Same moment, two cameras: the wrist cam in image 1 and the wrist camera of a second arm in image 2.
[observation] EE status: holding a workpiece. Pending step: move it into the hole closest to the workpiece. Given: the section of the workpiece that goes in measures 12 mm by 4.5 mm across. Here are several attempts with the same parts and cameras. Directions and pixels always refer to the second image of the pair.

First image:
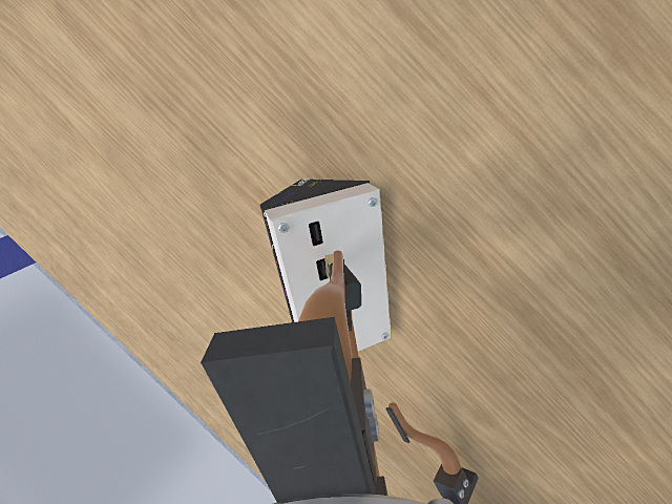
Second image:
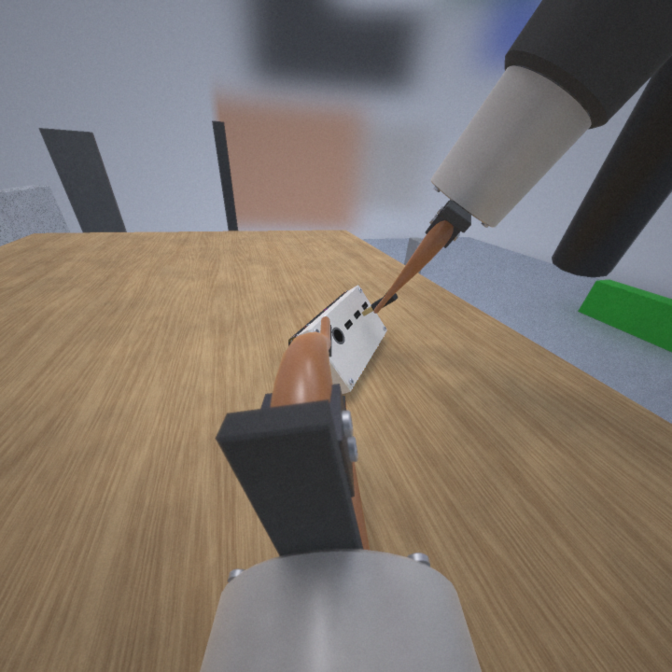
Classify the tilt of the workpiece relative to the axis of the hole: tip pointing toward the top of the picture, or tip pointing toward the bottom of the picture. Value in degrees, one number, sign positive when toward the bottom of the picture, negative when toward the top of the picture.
2

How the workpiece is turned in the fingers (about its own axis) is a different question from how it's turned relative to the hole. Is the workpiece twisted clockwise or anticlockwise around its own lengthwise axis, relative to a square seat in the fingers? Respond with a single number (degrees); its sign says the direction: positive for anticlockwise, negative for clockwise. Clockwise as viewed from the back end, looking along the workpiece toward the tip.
-8
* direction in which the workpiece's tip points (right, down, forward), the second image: [-0.73, 0.41, 0.55]

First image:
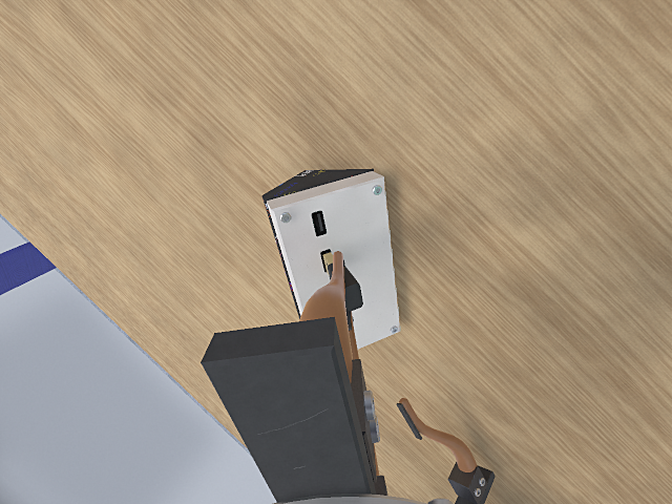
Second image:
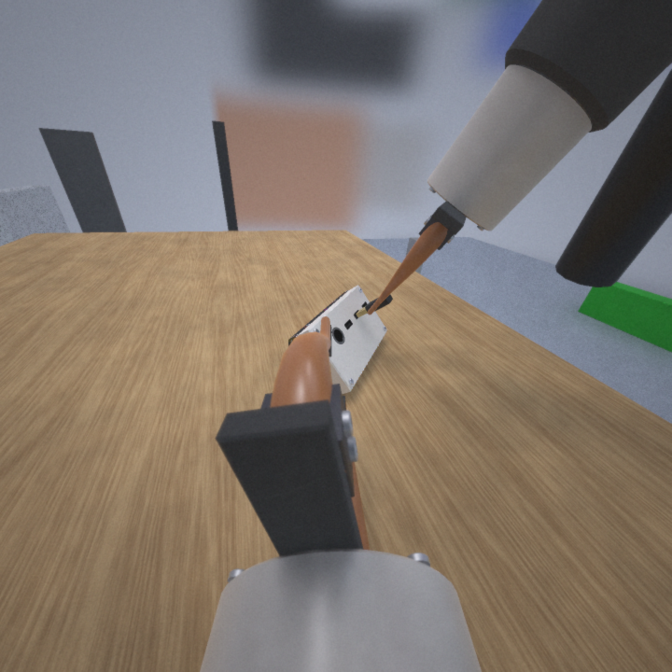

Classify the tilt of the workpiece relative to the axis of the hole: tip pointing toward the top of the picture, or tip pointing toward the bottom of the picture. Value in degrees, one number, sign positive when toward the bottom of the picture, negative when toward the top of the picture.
0

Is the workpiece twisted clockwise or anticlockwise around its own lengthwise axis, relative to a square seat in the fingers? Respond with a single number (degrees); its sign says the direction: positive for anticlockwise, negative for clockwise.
0
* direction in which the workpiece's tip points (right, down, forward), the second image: [-0.72, 0.35, 0.60]
